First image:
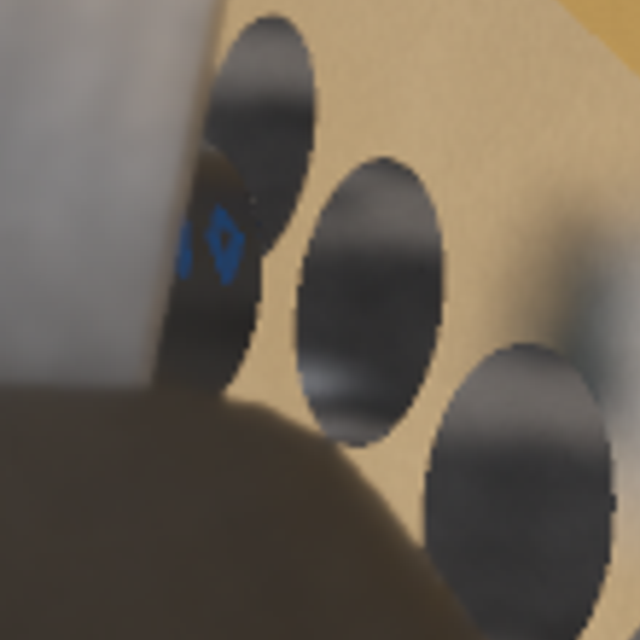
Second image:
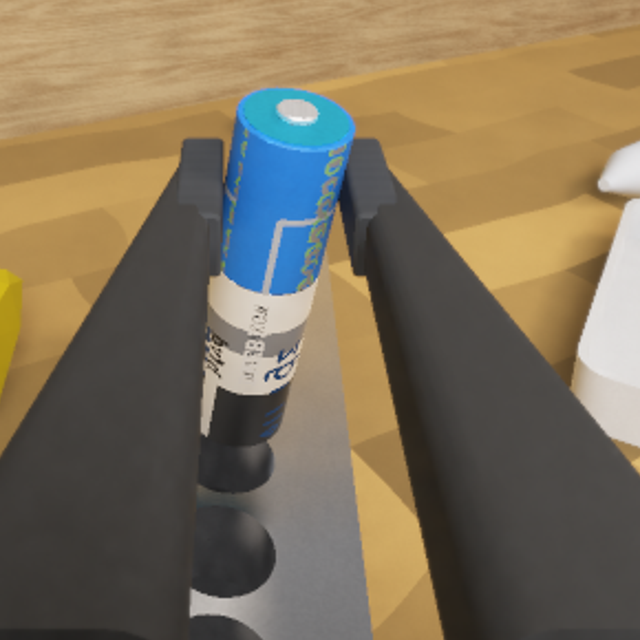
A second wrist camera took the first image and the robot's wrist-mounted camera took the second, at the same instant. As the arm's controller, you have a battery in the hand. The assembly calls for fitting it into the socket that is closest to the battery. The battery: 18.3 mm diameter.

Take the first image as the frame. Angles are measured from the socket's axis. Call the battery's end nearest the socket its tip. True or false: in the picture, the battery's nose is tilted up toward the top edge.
True
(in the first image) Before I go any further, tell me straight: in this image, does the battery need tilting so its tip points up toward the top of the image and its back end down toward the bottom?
No
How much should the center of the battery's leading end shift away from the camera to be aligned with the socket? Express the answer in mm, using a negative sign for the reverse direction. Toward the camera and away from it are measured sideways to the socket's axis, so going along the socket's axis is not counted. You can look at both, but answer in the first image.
+1.0
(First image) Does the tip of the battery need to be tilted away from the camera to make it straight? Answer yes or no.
no
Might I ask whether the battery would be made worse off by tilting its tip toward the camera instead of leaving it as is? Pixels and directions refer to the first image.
No
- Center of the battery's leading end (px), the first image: (182, 278)
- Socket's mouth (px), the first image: (365, 301)
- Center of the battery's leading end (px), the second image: (235, 408)
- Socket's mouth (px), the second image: (226, 456)
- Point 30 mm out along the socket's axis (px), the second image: (247, 327)
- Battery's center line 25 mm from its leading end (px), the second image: (255, 310)
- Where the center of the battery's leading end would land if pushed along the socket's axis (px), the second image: (227, 460)
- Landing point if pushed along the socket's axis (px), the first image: (372, 309)
